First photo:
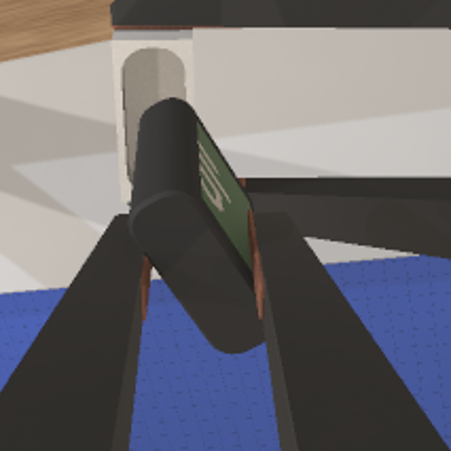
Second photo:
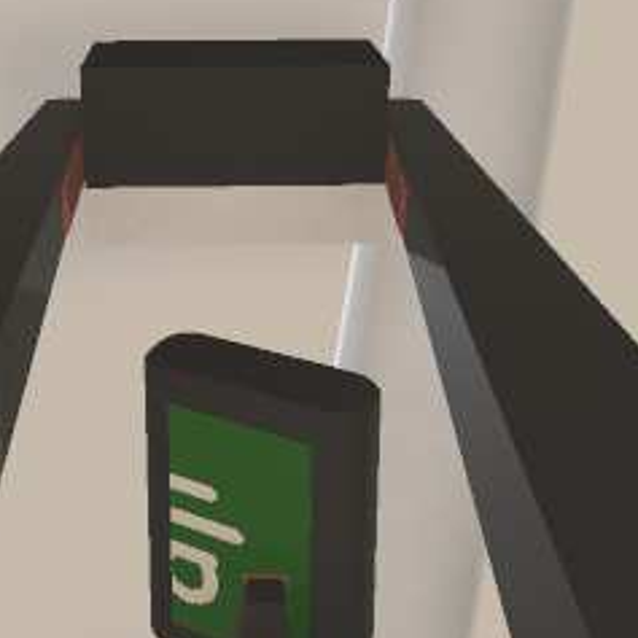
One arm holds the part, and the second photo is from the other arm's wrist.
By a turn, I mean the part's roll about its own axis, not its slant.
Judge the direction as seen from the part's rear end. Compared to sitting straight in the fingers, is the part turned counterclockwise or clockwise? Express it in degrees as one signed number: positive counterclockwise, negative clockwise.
+30.2
